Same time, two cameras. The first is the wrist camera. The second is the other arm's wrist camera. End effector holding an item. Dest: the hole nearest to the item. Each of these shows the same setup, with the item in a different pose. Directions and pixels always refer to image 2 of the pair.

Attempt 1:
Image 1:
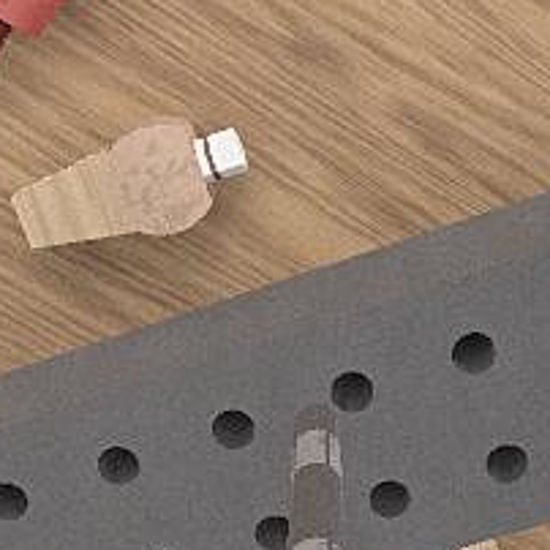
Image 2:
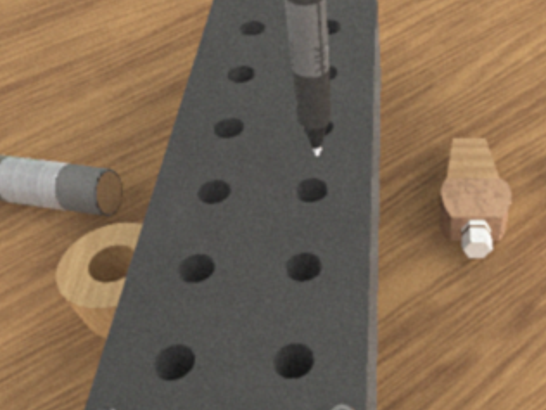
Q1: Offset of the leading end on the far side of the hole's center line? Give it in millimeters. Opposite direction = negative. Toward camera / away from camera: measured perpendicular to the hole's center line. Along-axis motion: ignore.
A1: 7.4

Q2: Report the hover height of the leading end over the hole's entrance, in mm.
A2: 6.7 mm

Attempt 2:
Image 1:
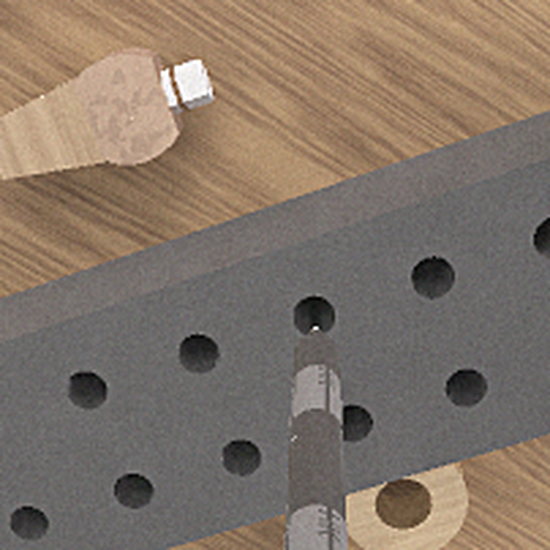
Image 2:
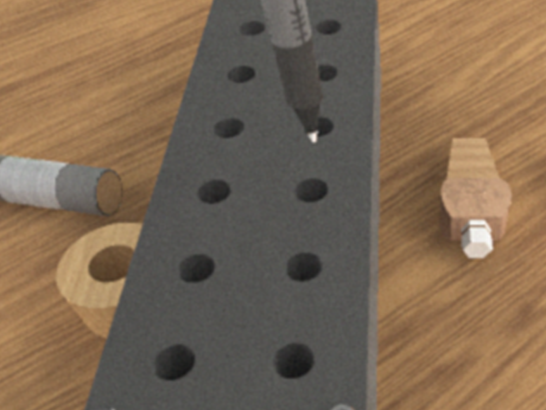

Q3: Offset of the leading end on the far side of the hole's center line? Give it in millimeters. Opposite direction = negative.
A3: -2.3

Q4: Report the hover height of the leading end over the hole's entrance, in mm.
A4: 19.7 mm
